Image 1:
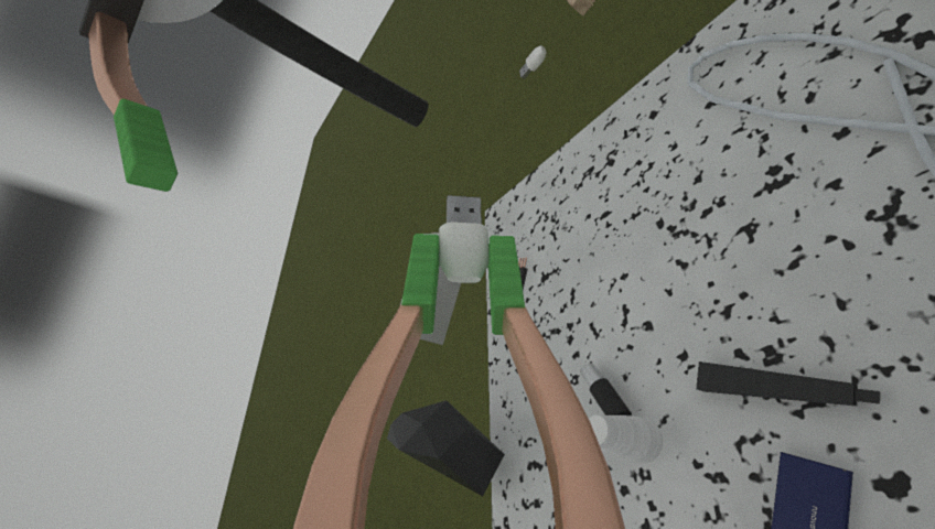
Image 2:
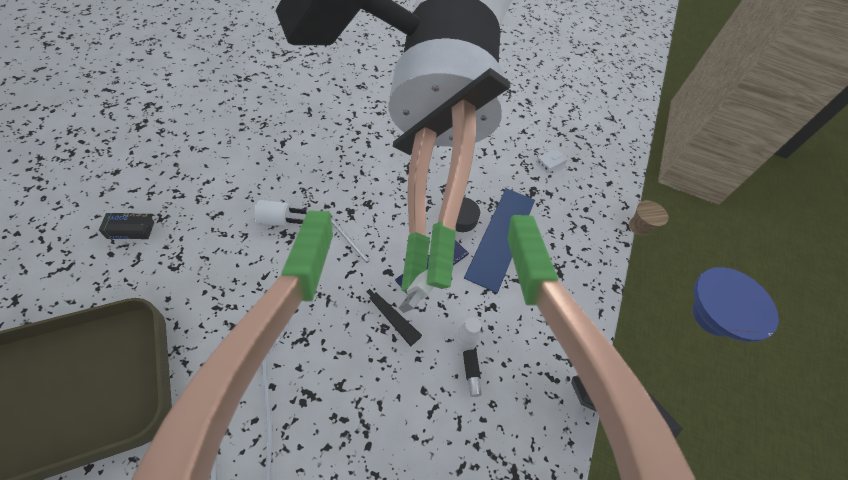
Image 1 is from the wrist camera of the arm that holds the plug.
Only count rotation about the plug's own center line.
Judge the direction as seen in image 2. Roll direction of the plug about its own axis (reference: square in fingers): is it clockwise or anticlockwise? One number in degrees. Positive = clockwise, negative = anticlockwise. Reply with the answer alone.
-7
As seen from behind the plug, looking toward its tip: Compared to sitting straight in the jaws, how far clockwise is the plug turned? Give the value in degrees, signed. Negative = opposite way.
7
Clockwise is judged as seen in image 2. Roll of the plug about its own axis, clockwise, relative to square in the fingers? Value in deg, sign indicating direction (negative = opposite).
-7
